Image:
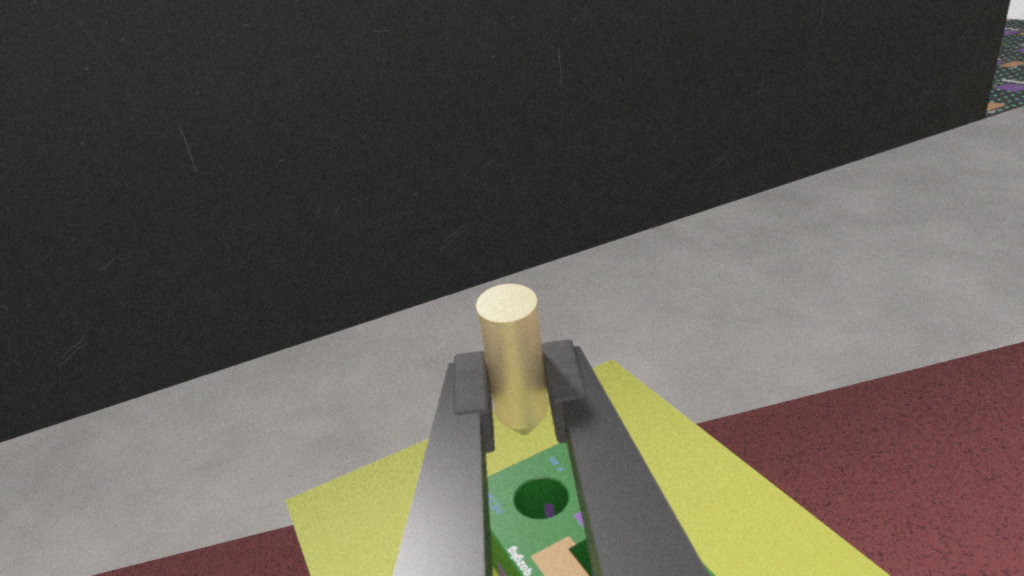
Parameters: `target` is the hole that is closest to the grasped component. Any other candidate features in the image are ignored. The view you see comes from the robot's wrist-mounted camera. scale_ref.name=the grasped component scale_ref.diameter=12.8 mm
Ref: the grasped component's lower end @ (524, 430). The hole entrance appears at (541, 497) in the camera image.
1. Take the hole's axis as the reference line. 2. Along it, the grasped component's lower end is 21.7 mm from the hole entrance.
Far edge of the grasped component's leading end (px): (523, 425)
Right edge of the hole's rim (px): (568, 493)
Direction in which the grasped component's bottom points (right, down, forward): [0.11, 0.79, 0.60]
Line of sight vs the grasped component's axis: 41°
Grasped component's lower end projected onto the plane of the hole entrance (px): (533, 495)
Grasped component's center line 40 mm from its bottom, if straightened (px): (505, 288)

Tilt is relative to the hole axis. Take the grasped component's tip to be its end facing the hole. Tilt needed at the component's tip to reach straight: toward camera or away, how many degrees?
Toward, 8°

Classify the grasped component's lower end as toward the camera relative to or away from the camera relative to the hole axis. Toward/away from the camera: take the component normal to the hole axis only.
Away
